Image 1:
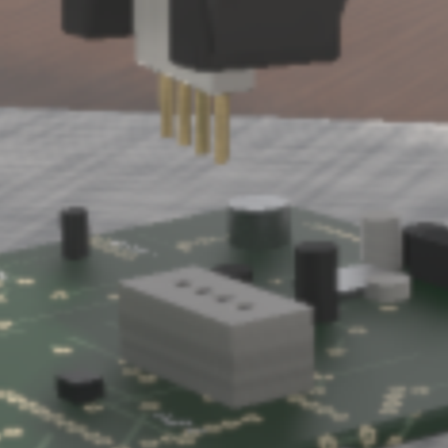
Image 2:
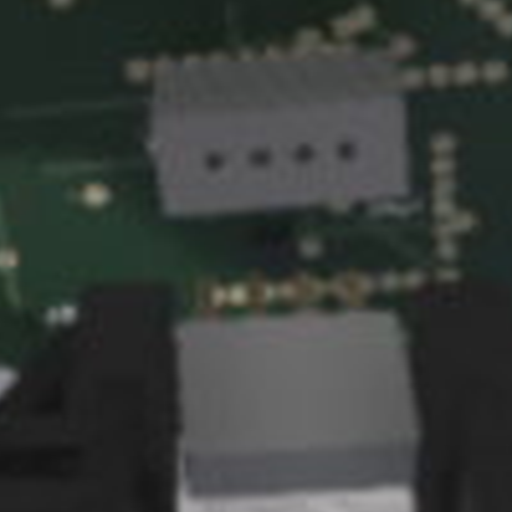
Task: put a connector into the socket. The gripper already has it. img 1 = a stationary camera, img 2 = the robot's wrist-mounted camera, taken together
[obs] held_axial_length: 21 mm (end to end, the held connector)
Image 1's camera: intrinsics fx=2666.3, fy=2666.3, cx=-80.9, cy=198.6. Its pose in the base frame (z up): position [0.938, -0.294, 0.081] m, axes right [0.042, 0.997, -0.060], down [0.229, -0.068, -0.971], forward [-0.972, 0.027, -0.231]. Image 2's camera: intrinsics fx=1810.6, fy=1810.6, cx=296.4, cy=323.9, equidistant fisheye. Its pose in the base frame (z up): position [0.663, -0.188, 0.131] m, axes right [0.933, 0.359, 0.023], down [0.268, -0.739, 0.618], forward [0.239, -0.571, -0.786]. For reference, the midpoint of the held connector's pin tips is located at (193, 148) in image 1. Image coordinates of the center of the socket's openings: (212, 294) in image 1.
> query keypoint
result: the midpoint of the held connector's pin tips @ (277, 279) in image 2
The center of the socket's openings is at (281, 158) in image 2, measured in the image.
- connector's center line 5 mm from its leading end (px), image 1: (193, 97)
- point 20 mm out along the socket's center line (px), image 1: (205, 90)
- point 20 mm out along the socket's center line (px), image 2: (286, 313)
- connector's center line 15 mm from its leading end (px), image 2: (295, 413)
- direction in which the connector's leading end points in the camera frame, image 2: [-0.09, -0.61, 0.79]
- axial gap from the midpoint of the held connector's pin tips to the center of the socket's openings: 14.4 mm
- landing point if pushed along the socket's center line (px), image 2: (275, 170)
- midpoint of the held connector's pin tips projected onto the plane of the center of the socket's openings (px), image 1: (199, 295)
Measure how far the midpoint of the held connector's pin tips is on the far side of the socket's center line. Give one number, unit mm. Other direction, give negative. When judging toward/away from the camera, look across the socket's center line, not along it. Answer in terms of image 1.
-0.1
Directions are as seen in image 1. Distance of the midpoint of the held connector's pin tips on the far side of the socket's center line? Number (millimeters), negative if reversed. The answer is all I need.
-0.1
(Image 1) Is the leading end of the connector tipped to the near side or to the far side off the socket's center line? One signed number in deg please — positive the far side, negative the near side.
3
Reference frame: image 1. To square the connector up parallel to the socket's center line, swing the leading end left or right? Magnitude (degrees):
2 degrees right
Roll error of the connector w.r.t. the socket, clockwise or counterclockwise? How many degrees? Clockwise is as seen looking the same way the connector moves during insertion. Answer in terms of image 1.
5 degrees clockwise
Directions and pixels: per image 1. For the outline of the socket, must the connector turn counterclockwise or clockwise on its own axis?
counterclockwise
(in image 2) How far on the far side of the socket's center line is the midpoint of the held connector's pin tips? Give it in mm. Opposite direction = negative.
1.2
